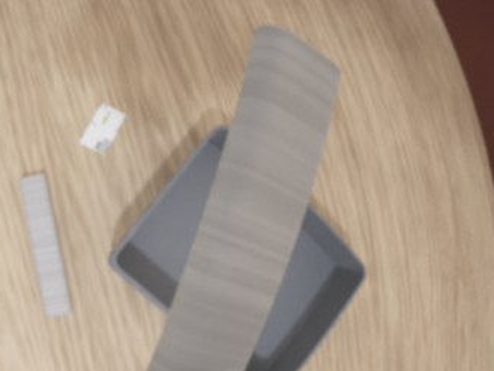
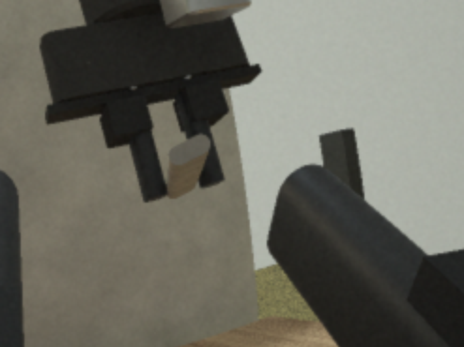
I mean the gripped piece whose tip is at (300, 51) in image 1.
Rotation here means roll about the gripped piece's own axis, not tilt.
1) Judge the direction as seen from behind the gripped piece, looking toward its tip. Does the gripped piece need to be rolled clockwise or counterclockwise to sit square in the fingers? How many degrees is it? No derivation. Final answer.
10° counterclockwise
